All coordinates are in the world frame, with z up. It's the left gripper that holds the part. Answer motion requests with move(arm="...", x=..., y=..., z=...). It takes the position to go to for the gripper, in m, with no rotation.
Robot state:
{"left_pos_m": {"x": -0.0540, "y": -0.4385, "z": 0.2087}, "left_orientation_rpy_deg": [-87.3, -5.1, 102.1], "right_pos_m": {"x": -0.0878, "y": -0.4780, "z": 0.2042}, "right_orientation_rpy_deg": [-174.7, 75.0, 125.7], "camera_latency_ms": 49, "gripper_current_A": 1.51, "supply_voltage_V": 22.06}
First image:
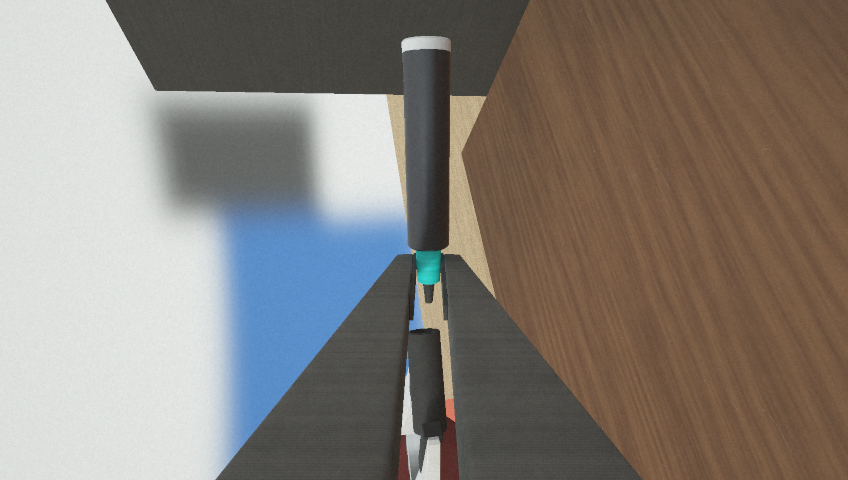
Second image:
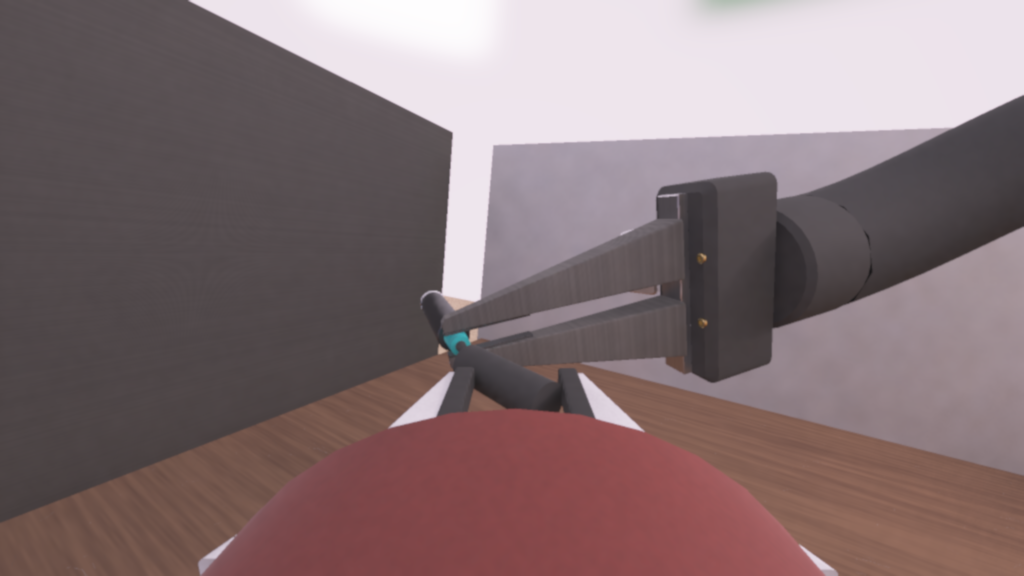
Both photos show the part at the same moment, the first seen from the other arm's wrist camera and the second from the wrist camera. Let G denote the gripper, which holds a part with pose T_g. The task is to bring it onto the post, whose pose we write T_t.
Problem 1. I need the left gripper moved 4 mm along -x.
move(arm="left", x=-0.0580, y=-0.4385, z=0.2087)
